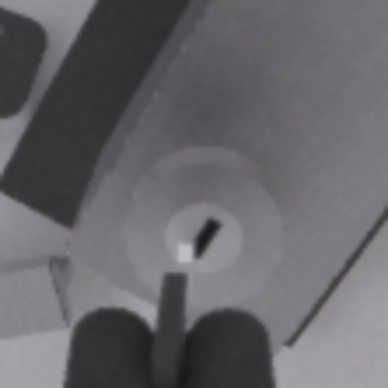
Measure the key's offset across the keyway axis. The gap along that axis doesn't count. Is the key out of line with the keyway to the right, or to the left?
left
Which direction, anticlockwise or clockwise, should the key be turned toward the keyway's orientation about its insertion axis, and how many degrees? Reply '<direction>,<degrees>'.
clockwise,29
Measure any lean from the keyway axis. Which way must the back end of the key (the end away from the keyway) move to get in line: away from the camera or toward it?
Toward it
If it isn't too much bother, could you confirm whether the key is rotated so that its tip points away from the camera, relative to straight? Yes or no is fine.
No
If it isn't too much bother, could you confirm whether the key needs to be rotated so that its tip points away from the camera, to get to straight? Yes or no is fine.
Yes
